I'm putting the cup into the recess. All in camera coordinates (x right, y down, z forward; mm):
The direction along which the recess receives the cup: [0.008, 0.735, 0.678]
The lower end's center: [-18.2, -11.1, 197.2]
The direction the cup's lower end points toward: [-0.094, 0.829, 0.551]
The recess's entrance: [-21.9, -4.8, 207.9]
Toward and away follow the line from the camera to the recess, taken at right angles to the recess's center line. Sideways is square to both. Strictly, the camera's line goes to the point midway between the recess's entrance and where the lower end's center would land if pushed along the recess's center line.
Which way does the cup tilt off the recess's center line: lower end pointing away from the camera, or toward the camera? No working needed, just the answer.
Toward
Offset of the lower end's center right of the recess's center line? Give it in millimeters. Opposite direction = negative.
+3.3
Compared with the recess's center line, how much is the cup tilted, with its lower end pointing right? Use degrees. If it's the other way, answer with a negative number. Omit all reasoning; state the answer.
-7
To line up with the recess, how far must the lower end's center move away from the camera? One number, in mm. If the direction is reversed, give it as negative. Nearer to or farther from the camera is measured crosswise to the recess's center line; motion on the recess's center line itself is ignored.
+4.0
